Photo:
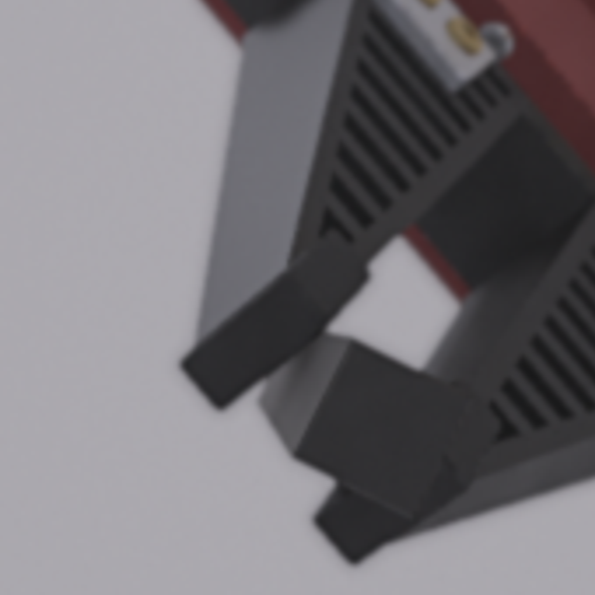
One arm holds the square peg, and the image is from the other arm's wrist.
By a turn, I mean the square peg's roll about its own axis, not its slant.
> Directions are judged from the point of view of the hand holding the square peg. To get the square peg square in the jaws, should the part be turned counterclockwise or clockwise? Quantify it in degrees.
counterclockwise, 22.5 degrees

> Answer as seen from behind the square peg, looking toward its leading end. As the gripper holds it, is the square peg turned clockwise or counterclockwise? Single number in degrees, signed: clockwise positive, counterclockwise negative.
22.5
